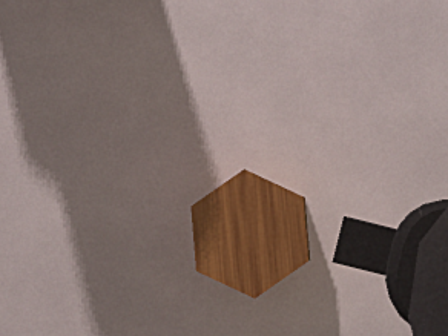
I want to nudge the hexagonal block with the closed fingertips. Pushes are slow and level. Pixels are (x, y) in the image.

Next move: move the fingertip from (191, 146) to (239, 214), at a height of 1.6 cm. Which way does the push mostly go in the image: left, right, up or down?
down

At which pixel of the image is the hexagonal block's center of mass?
(251, 233)

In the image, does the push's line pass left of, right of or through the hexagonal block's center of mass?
Through it

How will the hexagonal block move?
It slides along with almost no turn.
